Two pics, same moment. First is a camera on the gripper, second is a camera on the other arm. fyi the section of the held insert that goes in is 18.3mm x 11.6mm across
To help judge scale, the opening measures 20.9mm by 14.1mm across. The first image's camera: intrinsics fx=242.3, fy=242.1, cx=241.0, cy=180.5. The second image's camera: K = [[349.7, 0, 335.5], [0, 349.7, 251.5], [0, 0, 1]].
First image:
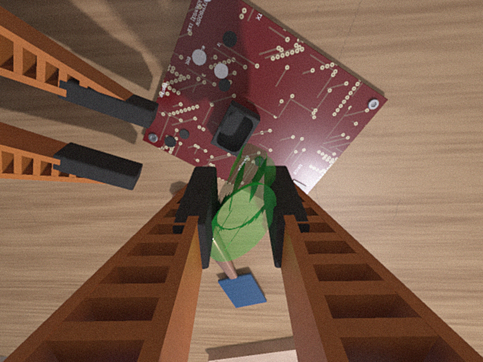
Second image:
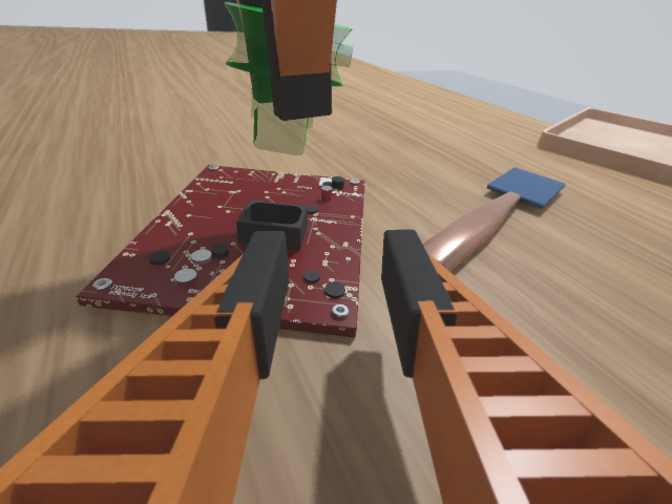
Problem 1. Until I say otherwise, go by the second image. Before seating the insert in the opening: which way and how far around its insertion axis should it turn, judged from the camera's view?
clockwise 4°
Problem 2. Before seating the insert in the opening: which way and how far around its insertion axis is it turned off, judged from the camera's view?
counterclockwise 4°
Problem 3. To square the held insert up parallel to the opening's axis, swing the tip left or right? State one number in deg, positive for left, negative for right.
-6
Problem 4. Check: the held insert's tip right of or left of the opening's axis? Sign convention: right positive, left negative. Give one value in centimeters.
0.33
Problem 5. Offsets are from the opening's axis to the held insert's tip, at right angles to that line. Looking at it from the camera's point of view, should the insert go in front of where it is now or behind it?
front
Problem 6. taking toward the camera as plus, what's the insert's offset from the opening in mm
-9.4 mm
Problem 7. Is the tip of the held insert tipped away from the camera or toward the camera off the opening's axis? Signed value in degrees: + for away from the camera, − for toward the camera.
1
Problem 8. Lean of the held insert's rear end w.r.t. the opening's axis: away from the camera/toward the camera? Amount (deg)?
Toward, 1°
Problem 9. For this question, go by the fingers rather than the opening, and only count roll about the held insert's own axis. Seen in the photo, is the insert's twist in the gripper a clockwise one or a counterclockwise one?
It's a clockwise twist.
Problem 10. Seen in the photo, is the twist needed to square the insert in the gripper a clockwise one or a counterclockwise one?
It's a counterclockwise twist.
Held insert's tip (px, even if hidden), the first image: (248, 161)
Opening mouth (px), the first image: (234, 132)
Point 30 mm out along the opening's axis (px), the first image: (228, 156)
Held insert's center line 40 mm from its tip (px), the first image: (238, 226)
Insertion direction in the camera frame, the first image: [0.06, -0.51, 0.86]
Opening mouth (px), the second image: (273, 213)
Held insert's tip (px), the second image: (279, 147)
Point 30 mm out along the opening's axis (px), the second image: (269, 135)
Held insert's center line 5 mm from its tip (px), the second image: (280, 133)
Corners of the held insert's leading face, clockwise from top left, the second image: (259, 137), (304, 145), (301, 156), (253, 148)
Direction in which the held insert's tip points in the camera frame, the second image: [-0.17, 0.79, 0.59]
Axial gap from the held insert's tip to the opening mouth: 2.27 cm
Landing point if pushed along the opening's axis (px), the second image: (281, 201)
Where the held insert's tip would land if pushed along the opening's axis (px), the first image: (249, 143)
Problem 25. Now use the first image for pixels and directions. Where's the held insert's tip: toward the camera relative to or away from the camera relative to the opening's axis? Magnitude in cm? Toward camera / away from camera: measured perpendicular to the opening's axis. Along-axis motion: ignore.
Away, 0.44 cm
